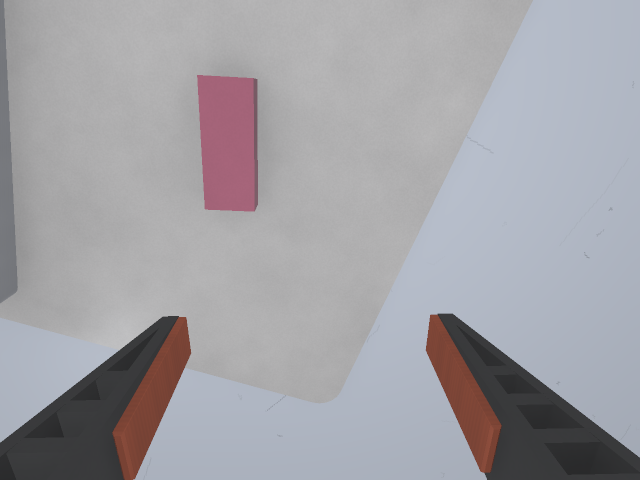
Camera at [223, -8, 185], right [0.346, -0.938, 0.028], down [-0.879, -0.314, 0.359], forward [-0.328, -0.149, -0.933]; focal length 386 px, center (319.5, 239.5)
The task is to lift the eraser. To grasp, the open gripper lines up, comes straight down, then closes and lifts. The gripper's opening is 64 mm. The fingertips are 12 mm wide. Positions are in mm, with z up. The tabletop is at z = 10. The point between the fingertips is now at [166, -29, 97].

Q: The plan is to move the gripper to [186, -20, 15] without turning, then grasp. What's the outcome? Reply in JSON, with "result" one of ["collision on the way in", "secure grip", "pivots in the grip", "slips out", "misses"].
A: {"result": "collision on the way in"}

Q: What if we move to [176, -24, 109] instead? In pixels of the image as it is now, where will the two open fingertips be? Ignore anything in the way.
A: [164, 322] and [443, 319]

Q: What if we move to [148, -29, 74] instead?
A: [196, 337] and [385, 335]
